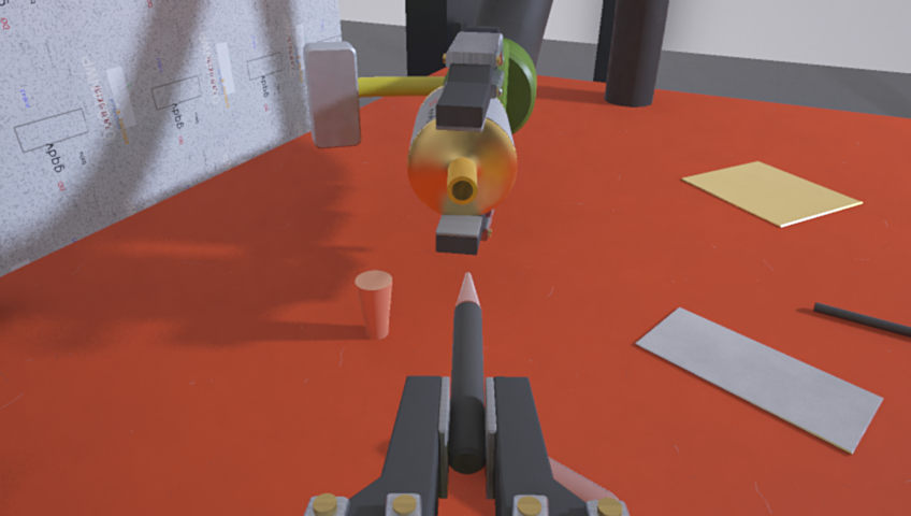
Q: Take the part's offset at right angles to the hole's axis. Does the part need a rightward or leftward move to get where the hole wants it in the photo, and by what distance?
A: Leftward, 1.8 mm

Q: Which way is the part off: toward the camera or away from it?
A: Away from the camera, 5.9 mm.

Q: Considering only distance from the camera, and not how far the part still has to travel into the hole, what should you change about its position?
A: Move it closer to the camera
